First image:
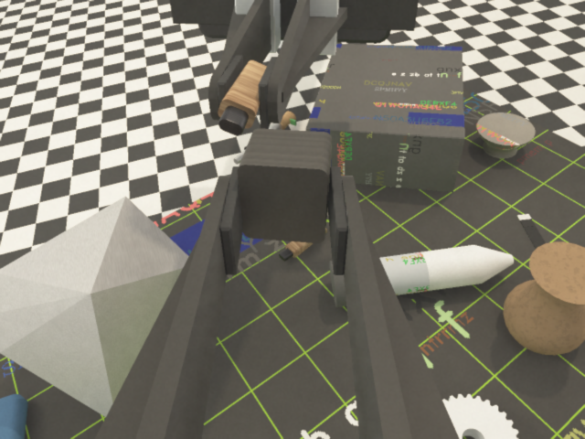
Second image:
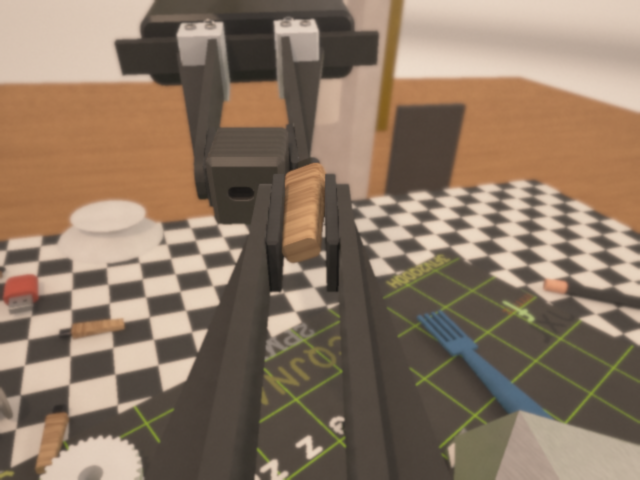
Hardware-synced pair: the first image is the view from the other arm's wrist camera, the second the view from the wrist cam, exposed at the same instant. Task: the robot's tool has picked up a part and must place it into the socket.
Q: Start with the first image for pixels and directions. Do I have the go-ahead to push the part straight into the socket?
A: Not yet. Swing the part's tail end 3 deg farther from the camera, pivoting on its tip. Roll it 22 deg clockwise, as seen from its tail end. Move the part 18.8 mm right and 2.4 mm farther from the camera. Then push it straight in.

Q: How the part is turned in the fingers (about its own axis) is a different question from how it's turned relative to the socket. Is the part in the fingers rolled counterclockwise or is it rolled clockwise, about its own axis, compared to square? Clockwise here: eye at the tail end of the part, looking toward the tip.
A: counterclockwise
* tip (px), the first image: [230, 127]
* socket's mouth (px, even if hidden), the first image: [298, 161]
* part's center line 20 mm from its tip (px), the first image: [247, 91]
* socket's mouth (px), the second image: [241, 193]
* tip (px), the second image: [307, 165]
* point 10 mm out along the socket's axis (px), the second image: [235, 217]
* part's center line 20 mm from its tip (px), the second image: [304, 209]
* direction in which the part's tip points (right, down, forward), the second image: [0.01, -0.57, 0.82]
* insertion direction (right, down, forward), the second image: [-0.01, -0.61, 0.79]
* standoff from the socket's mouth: 0.2 mm
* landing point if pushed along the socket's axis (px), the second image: [307, 164]
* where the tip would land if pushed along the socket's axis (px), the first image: [230, 128]

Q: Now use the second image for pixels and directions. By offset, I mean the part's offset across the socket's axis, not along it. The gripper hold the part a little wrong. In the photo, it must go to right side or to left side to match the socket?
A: Left side

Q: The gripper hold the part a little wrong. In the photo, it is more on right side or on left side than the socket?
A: Right side
